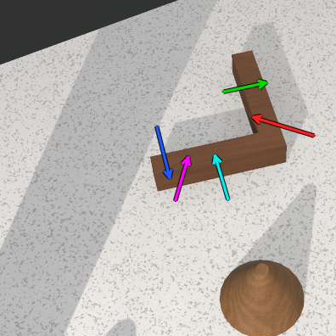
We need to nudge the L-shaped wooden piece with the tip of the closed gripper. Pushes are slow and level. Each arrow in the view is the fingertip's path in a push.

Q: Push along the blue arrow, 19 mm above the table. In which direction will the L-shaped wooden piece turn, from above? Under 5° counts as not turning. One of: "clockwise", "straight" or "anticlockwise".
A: anticlockwise
